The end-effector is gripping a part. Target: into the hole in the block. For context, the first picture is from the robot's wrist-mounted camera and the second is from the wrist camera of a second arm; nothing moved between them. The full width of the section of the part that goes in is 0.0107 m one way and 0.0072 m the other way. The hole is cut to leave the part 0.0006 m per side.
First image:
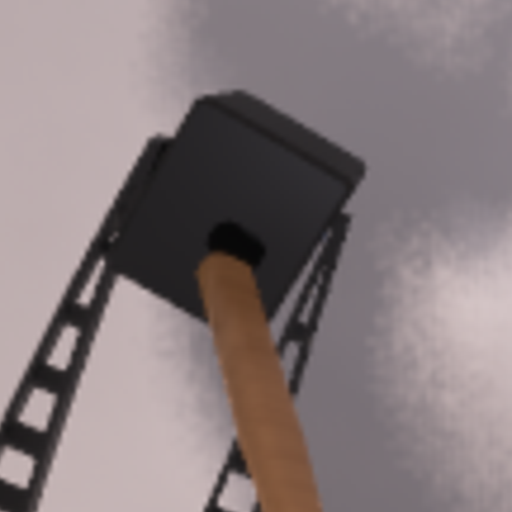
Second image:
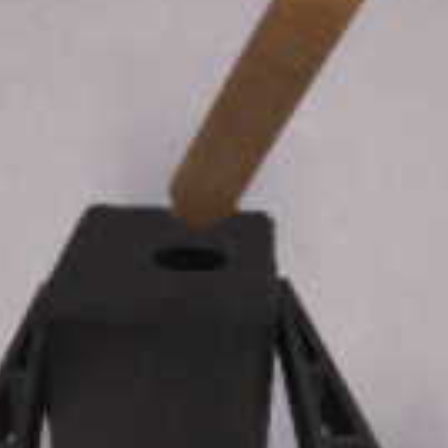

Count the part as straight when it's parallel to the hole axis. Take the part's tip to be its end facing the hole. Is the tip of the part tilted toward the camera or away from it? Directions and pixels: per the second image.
away

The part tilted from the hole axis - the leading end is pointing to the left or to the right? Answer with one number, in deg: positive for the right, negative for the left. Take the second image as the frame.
-25

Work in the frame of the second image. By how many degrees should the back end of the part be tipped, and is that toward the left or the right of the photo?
25°, toward the left.

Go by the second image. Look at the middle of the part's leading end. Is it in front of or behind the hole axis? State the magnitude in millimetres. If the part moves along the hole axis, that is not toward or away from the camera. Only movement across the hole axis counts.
2.4 mm in front

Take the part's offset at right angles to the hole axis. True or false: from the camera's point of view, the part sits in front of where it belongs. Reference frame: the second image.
True
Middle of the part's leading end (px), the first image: [221, 264]
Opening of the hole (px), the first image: [235, 246]
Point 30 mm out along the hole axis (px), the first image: [206, 275]
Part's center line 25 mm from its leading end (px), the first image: [241, 334]
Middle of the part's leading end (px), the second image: [189, 217]
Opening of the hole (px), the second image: [190, 259]
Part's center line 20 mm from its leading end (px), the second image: [250, 112]
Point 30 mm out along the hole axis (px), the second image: [193, 76]
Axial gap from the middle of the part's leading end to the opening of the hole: 8.3 mm
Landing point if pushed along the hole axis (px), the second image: [189, 265]
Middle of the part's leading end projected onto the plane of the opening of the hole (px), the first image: [229, 256]
